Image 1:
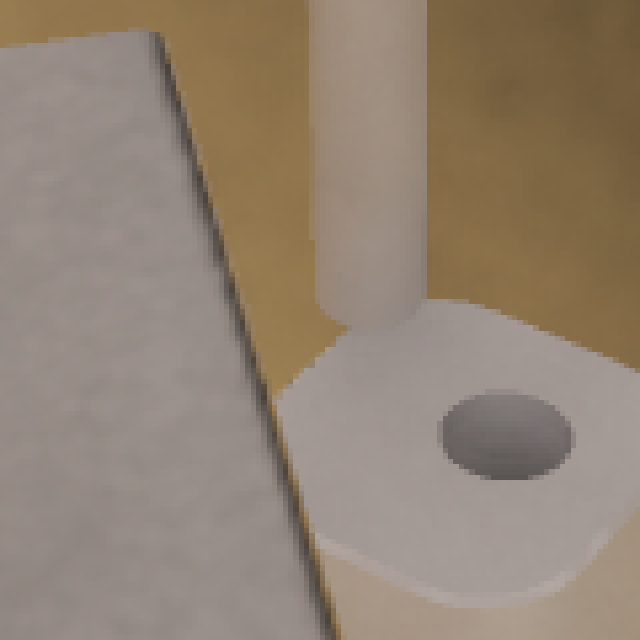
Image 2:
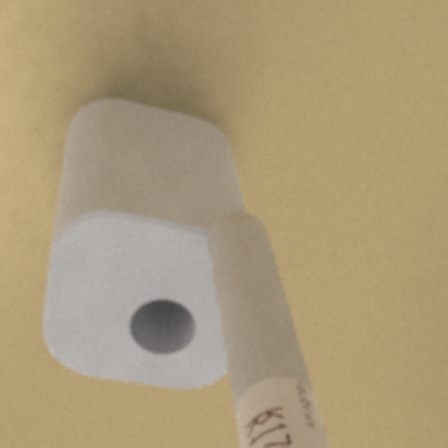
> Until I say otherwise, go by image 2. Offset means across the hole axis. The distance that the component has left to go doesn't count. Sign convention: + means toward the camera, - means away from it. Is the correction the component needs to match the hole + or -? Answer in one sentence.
The correction is -.

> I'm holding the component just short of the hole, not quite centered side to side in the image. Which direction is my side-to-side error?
Rightward.
